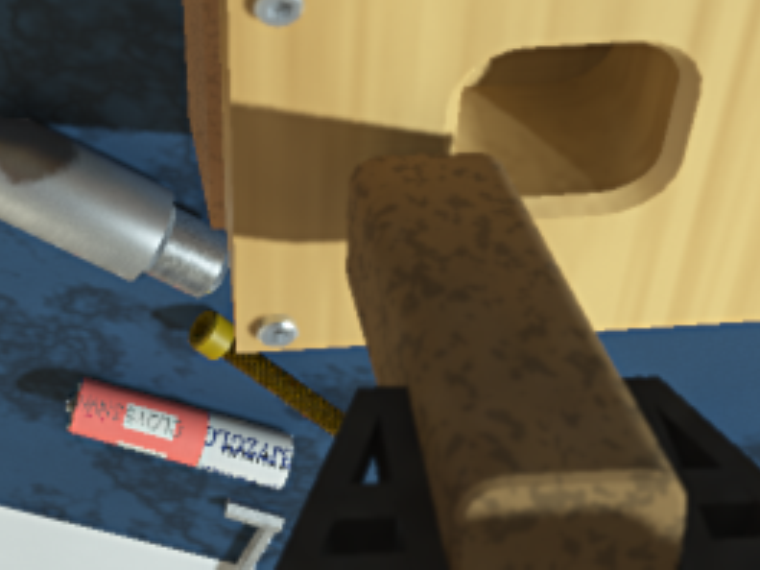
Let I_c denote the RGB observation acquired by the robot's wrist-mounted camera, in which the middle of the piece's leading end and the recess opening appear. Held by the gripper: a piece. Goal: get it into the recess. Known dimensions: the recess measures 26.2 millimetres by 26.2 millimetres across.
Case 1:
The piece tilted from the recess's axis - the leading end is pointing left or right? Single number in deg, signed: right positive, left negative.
-6
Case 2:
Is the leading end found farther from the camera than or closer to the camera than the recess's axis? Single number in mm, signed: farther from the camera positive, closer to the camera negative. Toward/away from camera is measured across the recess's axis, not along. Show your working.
Leading end at (424, 223), recess at (567, 135)
Gap along the axis ≈ 5.8 mm
Pushed straight in, it lands at (416, 185)
Its miss has a component of 10.8 px farther from the camera
Scale that way ≈ 5.48 px/mm
Offset = 10.8 / 5.48 = 2.0 mm
Answer: 2.0
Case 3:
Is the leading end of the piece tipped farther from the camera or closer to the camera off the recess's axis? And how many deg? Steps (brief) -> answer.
If it were straight, the piece would be seen about 51° from end-on
It's seen about 33° from end-on
Its rear end leans 51 - 33 = 18° closer to the camera, so its leading end points farther from the camera
Answer: 18° farther
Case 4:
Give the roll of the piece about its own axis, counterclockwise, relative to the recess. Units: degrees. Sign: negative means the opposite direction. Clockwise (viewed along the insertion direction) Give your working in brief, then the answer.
Across its leading end, its midline runs from (351, 226) to (498, 220)
Matched to the recess, that would run from (351, 228) to (498, 217)
So it's rolled about 2° clockwise
Answer: -2
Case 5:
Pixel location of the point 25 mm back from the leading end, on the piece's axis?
(477, 352)
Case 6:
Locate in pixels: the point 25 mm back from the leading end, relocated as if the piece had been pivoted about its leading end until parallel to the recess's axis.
(468, 411)
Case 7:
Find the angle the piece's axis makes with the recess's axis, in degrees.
19
